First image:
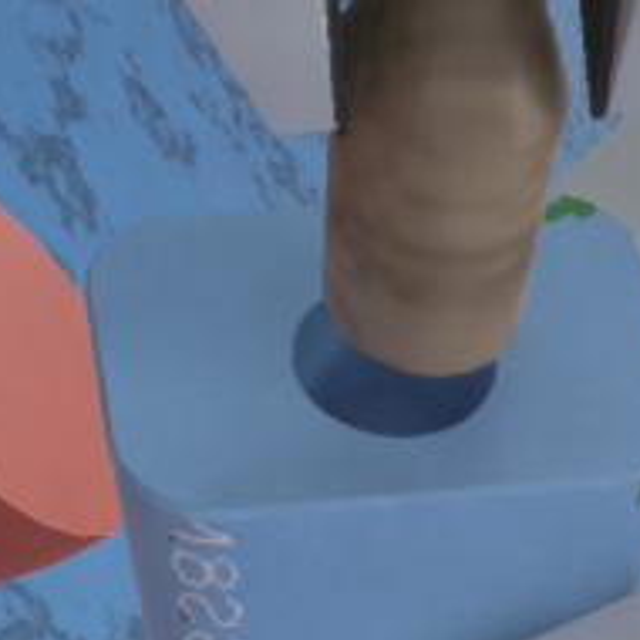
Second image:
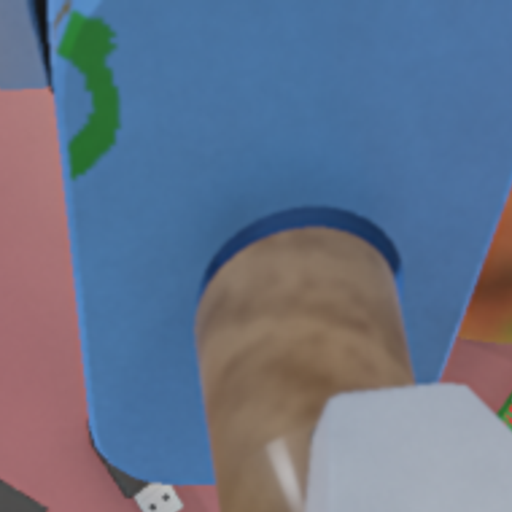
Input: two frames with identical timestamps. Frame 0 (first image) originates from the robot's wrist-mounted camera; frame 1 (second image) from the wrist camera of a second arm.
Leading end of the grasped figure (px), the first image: x=421, y=302
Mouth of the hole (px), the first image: x=394, y=357
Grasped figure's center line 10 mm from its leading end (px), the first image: x=445, y=122
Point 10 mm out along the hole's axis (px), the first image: x=401, y=185
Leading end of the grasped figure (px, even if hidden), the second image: x=294, y=316
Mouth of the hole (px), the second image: x=300, y=300
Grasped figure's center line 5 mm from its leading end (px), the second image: x=306, y=387
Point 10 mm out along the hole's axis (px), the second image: x=314, y=444
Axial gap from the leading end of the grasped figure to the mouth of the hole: 3 mm
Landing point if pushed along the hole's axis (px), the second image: x=290, y=276
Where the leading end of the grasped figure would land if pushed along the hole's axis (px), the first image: x=419, y=345
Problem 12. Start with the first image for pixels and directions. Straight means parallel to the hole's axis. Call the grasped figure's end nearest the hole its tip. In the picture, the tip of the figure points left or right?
left
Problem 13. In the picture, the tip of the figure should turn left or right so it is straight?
right
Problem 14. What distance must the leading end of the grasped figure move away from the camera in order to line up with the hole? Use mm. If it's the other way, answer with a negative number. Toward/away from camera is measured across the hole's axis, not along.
-1
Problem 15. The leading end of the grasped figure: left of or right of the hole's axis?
Right
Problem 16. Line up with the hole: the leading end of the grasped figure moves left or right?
Left
